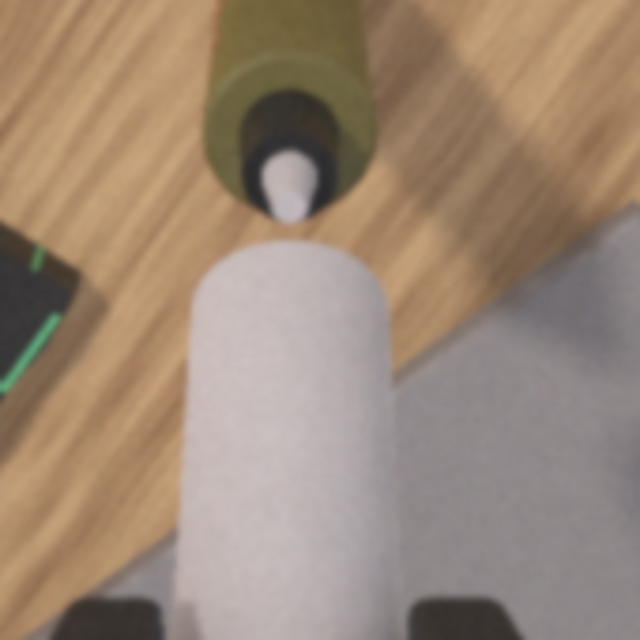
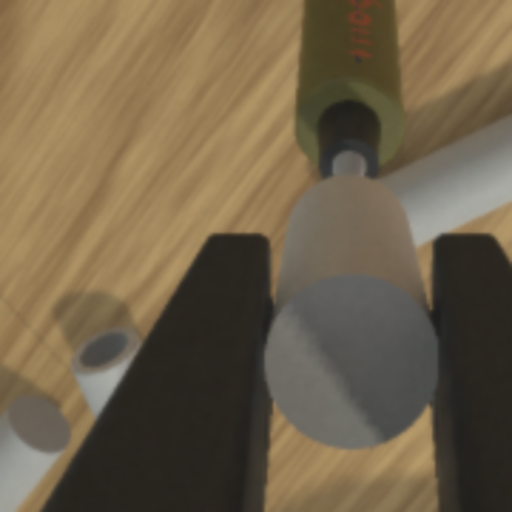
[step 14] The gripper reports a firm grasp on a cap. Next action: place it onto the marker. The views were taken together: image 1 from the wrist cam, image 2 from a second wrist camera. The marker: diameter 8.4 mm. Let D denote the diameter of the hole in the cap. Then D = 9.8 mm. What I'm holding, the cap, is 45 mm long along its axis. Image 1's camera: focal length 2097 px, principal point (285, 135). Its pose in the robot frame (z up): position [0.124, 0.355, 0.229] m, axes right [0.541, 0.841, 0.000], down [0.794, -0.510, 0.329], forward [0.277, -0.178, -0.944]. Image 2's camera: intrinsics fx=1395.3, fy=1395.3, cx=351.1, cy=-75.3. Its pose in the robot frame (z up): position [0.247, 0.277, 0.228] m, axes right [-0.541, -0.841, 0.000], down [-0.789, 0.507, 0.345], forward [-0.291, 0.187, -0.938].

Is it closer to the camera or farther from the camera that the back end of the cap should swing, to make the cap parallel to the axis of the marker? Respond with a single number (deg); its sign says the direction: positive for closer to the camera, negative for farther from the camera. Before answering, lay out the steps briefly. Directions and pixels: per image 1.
If it were straight, the cap would be seen about 24° from end-on
It's seen about 45° from end-on
Its back end leans 45 - 24 = 21° farther from the camera, so its leading end points closer to the camera
Answer: 21
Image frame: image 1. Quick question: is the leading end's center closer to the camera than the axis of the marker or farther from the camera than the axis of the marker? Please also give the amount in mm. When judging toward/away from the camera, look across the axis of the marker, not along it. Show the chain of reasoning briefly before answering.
Image 1: leading end at (290, 310), marker at (289, 207)
Image 2: leading end at (348, 236), marker at (348, 193)
Let g be the gap along the axis, d the offset away from image 1's camera, and s the offset to the right in image 1
s ≈ 0.0 mm
In image 1 it looks 7.2 mm out along the axis: 0.36 g + 0.93 d = 7.2
In image 2 it looks 4.7 mm out along the axis: 0.52 g - 0.86 d + 0.01 s = 4.7
Solving: g = 13.3 mm, d = 2.6 mm
Answer: farther, 2.6 mm
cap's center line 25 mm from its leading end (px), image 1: (287, 599)
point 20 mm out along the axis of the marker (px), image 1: (290, 316)
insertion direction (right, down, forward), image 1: [0.00, -0.33, 0.94]
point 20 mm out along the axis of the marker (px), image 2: (348, 291)
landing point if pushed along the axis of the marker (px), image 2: (348, 174)
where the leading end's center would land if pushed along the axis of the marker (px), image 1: (290, 238)
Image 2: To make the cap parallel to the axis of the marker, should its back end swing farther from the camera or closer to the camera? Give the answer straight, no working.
farther
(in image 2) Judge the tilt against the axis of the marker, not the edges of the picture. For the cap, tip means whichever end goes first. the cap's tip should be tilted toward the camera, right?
yes
